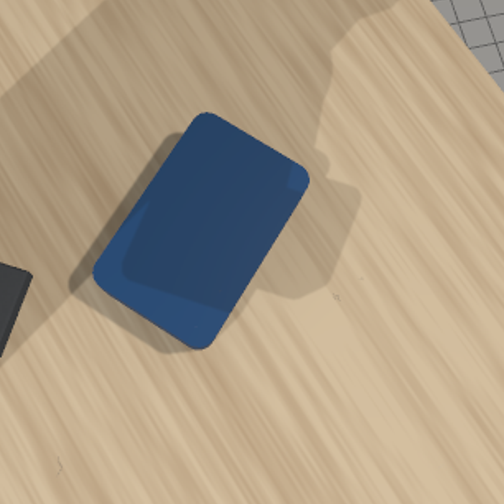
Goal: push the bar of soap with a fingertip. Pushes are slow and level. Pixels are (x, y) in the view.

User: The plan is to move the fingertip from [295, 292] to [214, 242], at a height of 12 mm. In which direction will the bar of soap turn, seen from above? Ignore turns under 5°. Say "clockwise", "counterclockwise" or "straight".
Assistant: straight
